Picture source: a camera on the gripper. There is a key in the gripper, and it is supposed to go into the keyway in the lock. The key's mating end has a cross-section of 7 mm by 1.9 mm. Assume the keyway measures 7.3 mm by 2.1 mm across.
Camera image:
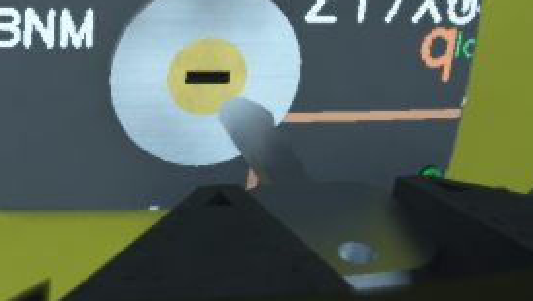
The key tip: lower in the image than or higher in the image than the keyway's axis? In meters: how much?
higher, 0.0022 m
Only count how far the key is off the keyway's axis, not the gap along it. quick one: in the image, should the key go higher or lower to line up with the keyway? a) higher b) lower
b
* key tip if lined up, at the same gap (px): (234,117)
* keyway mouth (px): (207,76)
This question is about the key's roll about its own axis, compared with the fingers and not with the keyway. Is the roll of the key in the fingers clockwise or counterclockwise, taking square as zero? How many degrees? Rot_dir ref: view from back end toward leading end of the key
clockwise, 1°
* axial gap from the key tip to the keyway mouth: 0.0161 m
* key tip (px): (236,103)
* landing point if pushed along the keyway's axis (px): (208,63)
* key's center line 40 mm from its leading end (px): (349,258)
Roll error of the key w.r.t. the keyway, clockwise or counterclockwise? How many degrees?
0°
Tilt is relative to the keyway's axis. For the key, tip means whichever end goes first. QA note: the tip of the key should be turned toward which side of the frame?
Right
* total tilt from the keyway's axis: 2°
